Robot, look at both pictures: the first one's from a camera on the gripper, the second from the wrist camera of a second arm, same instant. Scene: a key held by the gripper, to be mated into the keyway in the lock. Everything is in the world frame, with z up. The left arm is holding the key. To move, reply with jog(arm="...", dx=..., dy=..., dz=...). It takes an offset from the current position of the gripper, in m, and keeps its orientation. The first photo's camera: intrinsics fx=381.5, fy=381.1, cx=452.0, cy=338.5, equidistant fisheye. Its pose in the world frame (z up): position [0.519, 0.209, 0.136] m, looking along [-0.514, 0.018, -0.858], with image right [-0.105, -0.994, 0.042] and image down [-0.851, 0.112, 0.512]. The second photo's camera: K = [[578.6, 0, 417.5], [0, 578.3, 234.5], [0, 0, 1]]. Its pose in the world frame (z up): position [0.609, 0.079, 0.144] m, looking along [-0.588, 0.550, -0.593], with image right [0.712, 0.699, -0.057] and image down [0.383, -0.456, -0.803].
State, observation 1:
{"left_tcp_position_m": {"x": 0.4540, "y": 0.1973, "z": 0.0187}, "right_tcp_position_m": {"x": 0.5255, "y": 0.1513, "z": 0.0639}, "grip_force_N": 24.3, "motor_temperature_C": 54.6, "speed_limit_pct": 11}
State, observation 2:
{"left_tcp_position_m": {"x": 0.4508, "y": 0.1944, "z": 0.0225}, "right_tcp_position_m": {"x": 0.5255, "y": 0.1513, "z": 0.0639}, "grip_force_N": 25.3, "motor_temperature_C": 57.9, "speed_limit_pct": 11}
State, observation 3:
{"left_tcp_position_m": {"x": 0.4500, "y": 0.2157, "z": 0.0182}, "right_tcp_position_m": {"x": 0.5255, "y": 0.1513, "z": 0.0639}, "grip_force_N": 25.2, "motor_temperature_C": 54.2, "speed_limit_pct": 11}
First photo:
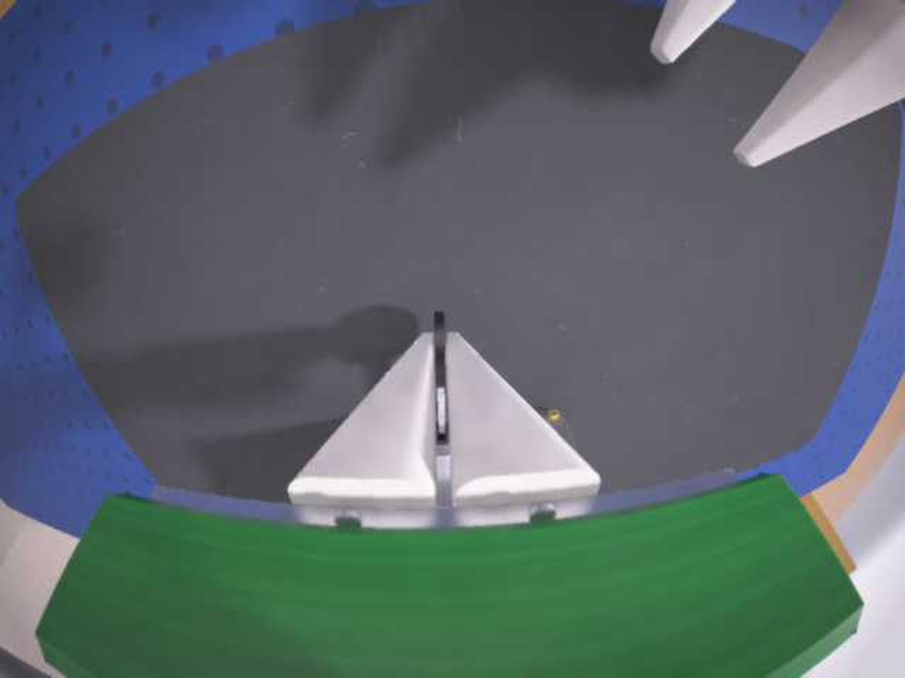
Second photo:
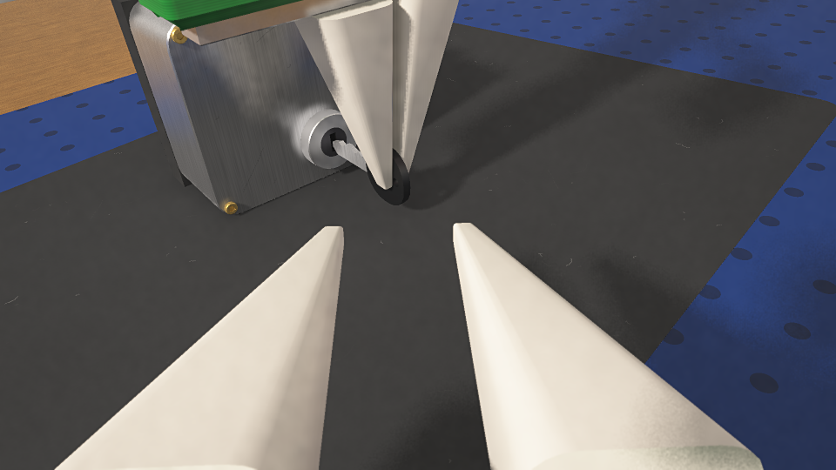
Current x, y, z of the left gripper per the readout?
{"x": 0.4500, "y": 0.2157, "z": 0.0182}
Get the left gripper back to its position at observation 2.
jog(arm="left", dx=0.0008, dy=-0.0213, dz=0.0043)
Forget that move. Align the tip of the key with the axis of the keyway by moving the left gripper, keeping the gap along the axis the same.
jog(arm="left", dx=0.0000, dy=0.0003, dz=-0.0001)
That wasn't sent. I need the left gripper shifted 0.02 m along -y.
jog(arm="left", dx=0.0000, dy=-0.0200, dz=0.0000)
